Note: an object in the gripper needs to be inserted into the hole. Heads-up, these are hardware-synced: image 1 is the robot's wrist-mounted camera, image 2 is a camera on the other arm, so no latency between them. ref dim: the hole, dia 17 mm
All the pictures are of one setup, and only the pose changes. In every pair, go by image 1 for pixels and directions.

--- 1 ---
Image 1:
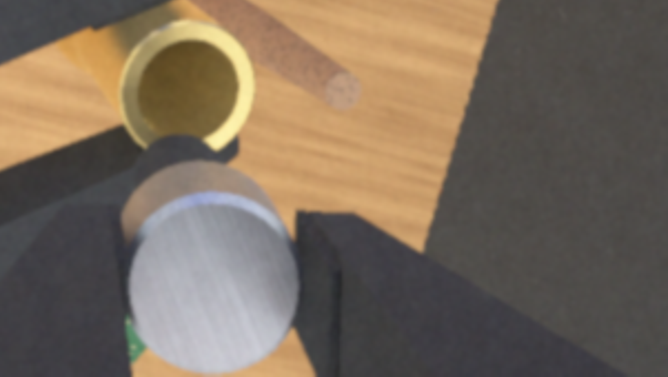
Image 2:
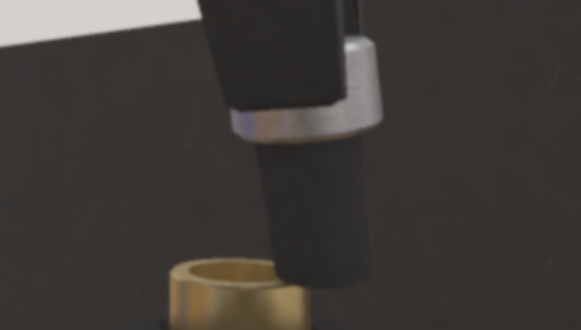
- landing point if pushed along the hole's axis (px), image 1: (176, 176)

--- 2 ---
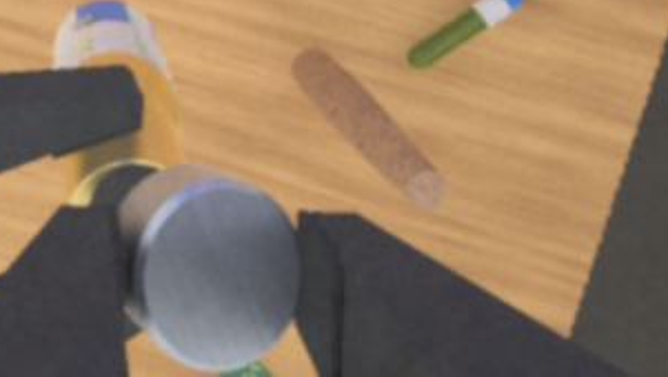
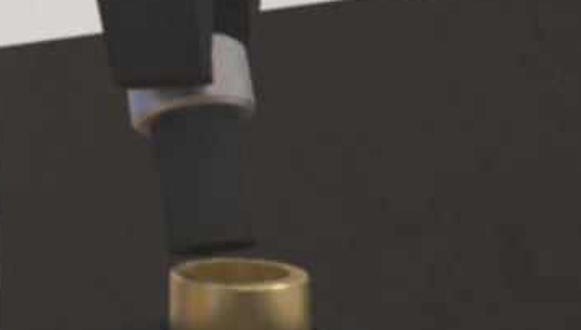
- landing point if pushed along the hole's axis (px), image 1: (132, 203)

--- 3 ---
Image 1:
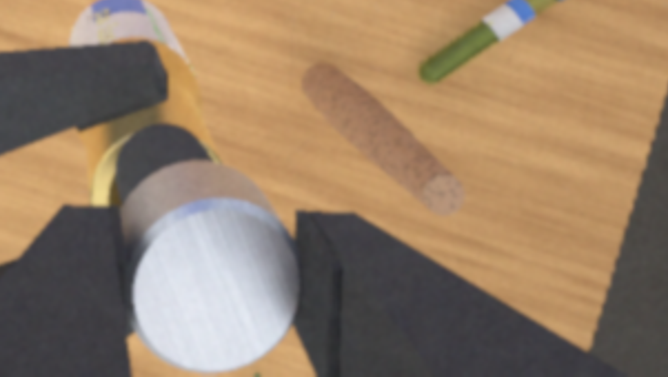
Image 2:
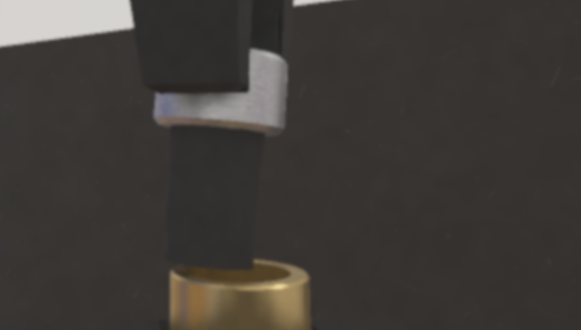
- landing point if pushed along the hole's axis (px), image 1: (161, 167)

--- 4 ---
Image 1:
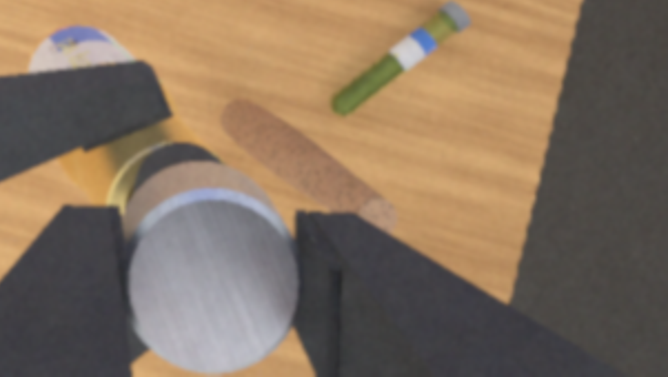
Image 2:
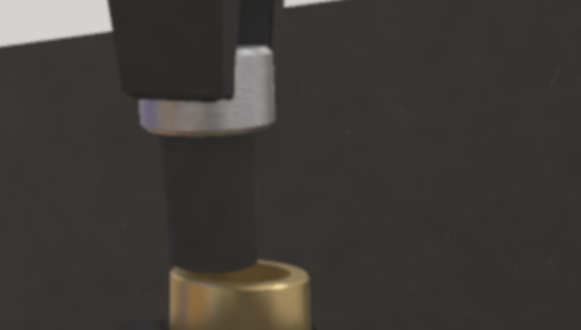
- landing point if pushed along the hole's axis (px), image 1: (179, 185)

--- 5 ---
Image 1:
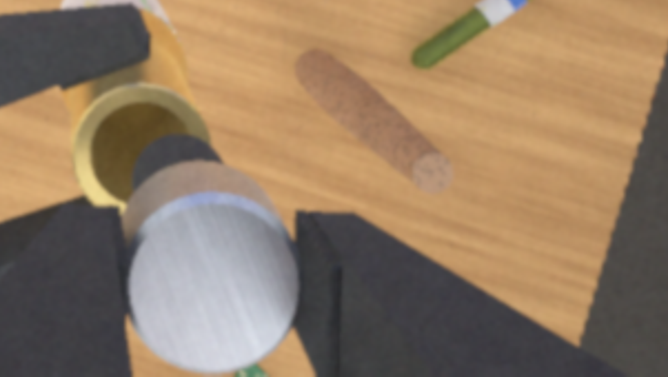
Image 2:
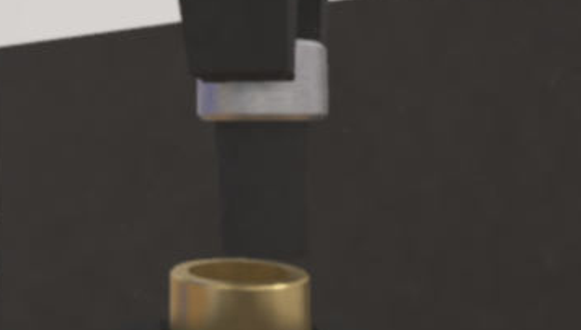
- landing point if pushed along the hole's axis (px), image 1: (177, 175)

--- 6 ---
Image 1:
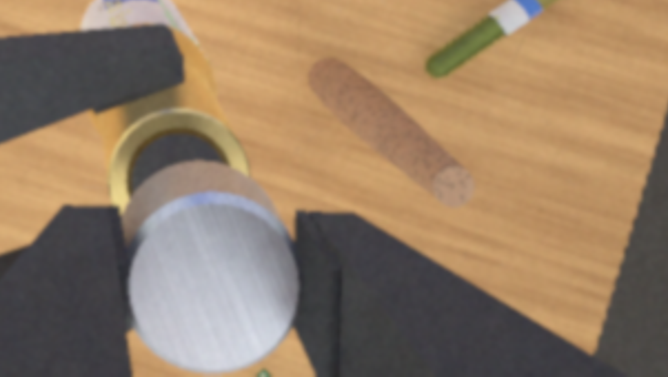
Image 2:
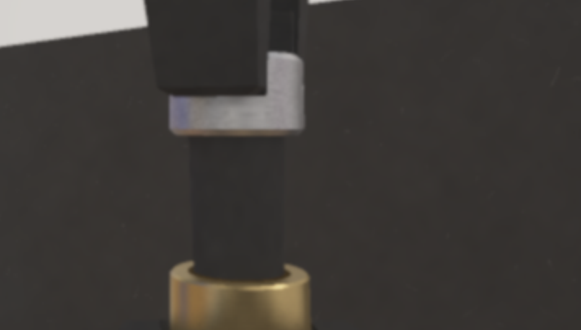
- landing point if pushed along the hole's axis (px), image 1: (179, 180)
